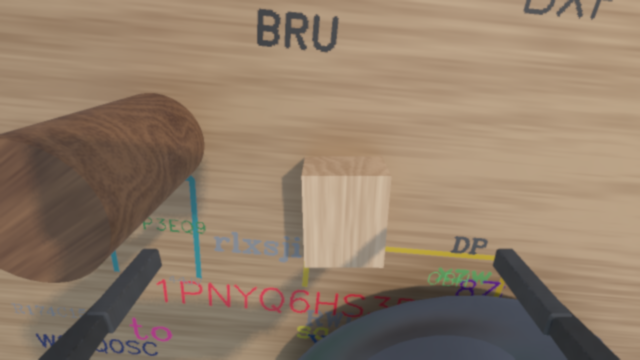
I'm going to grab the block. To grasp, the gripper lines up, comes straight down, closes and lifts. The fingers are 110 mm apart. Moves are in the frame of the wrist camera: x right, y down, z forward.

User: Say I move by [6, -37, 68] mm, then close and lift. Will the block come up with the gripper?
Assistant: No
